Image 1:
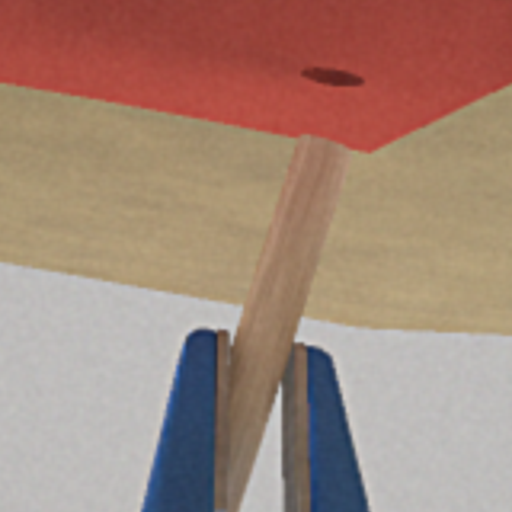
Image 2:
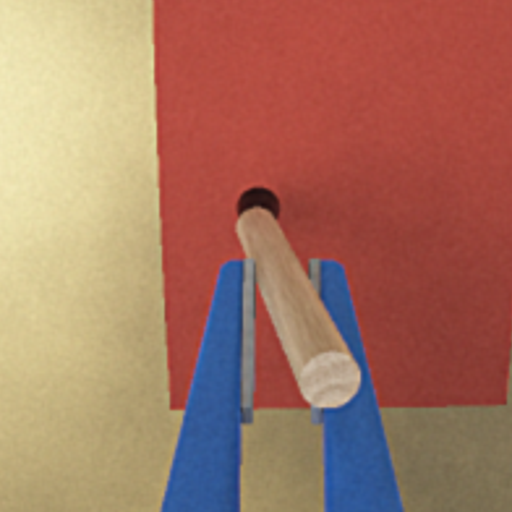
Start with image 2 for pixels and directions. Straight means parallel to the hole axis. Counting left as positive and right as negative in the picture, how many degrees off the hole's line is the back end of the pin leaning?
-9°
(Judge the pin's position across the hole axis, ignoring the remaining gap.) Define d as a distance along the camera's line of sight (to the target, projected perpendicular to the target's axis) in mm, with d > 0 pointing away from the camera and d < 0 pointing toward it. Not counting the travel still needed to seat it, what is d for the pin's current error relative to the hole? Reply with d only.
1.0
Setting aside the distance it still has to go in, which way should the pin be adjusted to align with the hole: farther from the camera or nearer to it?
Nearer
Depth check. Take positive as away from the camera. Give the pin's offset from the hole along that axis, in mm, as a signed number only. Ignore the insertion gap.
+1.0
